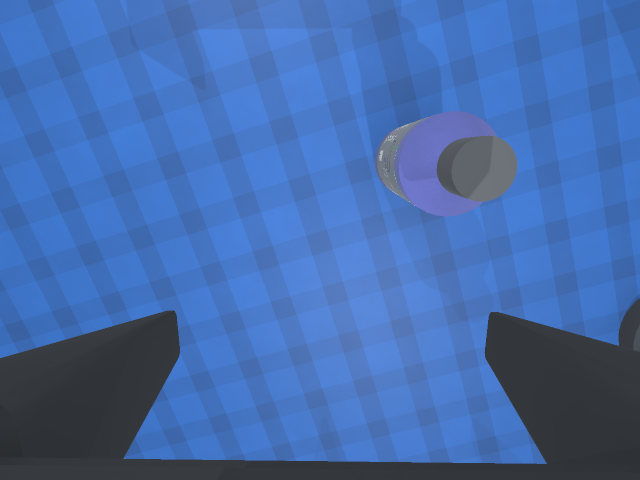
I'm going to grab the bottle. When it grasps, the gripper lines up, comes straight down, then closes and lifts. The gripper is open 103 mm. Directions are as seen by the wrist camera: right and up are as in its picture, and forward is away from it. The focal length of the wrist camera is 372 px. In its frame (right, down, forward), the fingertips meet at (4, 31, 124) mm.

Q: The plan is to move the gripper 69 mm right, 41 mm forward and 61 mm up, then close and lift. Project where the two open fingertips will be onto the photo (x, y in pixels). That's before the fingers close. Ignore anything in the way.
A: (367, 174) and (600, 174)

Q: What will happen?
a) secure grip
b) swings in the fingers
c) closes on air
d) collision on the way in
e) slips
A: a

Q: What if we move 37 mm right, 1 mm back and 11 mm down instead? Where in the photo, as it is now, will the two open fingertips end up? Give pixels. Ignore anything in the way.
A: (288, 366) and (600, 368)
